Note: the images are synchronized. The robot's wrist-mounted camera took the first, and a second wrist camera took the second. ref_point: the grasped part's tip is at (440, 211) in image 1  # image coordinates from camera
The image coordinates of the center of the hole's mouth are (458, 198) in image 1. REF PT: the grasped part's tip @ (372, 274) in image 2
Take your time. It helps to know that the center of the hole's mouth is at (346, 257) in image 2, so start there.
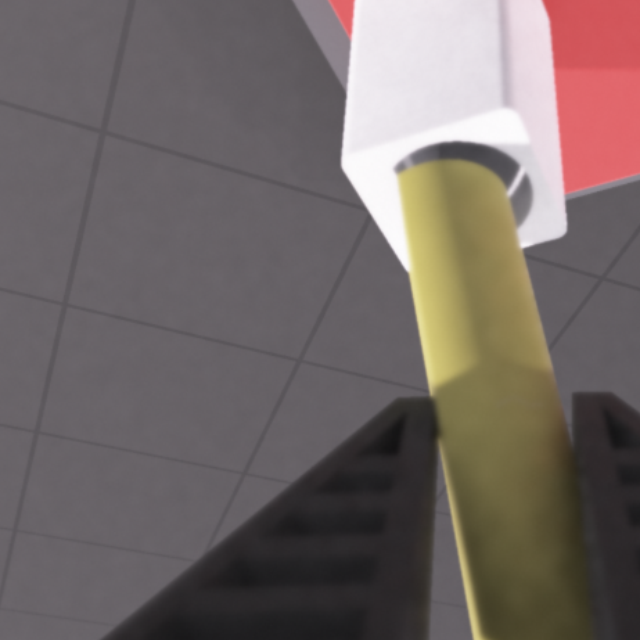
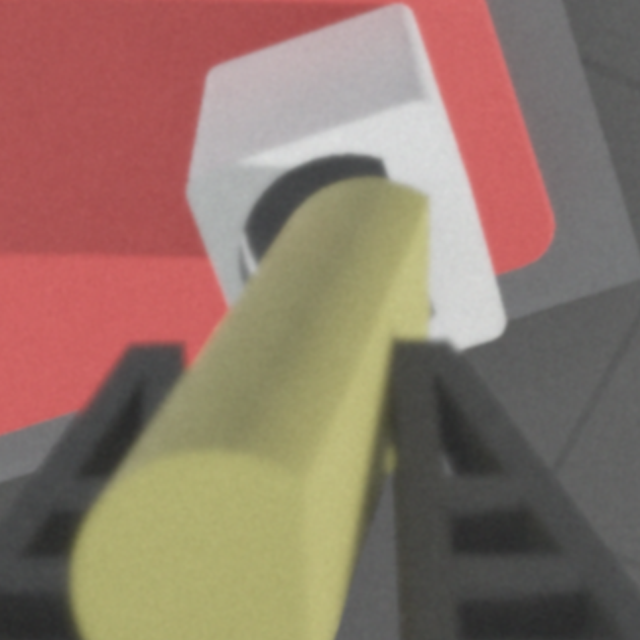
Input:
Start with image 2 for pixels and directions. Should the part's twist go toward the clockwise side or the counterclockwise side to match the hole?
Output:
counterclockwise
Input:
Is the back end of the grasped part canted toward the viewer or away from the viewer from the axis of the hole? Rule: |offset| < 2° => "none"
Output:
toward
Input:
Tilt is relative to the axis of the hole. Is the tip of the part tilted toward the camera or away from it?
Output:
away
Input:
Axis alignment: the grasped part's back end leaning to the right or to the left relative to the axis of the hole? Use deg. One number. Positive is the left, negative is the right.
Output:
8
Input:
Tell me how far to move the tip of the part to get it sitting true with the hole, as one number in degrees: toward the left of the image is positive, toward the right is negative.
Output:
8°
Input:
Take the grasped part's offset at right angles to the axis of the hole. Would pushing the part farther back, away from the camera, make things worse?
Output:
Yes
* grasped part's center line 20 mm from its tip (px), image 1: (473, 372)
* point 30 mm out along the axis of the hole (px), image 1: (459, 443)
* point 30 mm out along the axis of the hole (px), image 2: (357, 410)
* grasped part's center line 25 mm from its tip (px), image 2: (321, 383)
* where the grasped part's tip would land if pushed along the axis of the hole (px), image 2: (371, 264)
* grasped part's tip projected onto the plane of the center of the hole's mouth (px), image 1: (440, 194)
